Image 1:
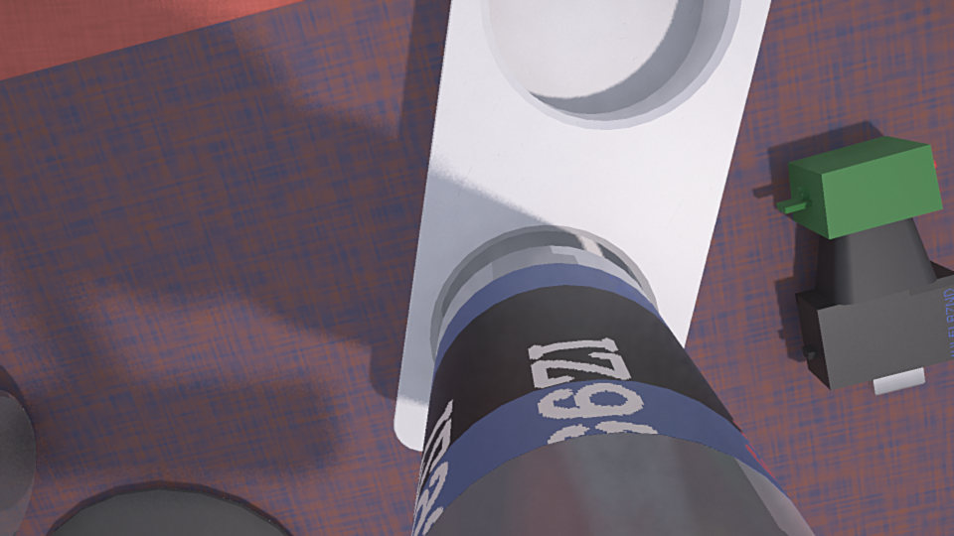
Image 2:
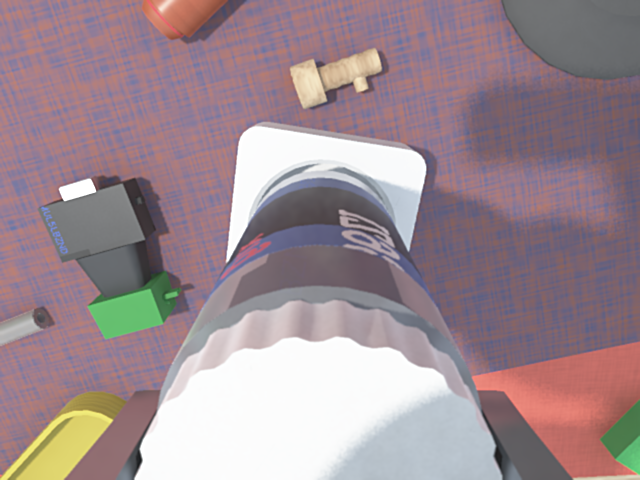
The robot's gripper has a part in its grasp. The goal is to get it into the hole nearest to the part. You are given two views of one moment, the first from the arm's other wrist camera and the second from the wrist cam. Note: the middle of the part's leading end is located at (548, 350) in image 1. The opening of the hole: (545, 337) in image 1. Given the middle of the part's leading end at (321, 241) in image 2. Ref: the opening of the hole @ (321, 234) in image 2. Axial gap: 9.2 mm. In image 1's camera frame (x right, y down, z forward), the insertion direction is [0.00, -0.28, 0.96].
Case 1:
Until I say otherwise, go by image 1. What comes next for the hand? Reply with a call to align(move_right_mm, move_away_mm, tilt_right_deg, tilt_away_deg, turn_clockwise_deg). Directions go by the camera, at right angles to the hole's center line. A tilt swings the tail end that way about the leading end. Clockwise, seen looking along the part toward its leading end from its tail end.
align(0.0, 0.0, 0, 0, 0)
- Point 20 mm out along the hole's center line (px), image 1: (552, 368)
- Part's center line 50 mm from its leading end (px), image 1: (573, 453)
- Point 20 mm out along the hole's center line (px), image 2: (321, 249)
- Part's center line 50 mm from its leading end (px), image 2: (321, 291)
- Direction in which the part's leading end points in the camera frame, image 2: [0.00, -0.29, 0.96]
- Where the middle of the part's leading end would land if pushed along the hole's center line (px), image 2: (321, 234)
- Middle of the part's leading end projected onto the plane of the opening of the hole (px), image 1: (545, 337)
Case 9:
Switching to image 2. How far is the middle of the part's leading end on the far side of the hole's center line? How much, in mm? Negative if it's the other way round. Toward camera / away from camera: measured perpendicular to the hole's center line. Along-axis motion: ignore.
0
